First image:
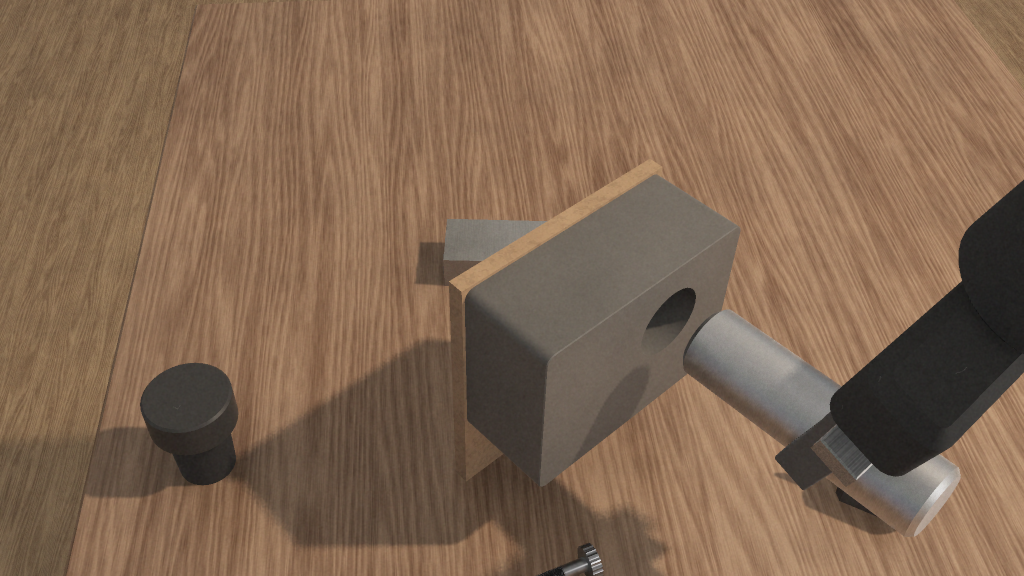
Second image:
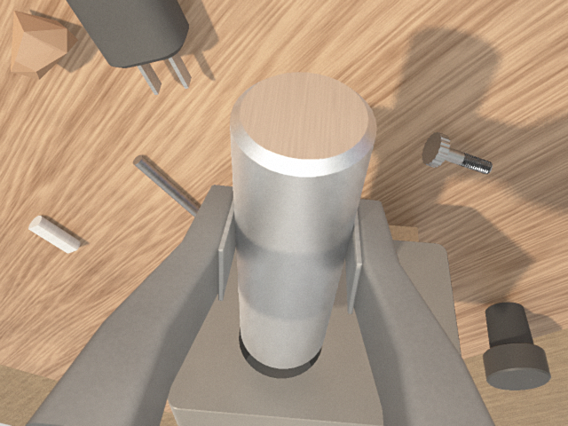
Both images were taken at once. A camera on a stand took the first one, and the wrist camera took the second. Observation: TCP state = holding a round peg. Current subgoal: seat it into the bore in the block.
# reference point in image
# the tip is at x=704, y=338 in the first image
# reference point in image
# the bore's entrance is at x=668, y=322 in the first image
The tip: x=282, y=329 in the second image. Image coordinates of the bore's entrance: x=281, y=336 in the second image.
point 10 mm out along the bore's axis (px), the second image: x=282, y=325
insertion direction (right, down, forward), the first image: [-0.68, -0.53, 0.51]
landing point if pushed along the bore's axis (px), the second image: x=280, y=349
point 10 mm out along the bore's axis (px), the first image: x=688, y=336

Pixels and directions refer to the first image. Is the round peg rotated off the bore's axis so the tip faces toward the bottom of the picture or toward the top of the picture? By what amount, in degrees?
0 degrees
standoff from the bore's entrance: 17 mm
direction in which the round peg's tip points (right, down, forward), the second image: [-0.04, 0.60, 0.80]

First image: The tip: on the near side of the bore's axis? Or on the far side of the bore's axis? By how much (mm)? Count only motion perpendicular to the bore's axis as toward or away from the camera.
4 mm to the near side
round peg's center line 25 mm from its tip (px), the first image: x=758, y=377
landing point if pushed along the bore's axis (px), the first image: x=670, y=313
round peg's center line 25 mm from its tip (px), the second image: x=286, y=294
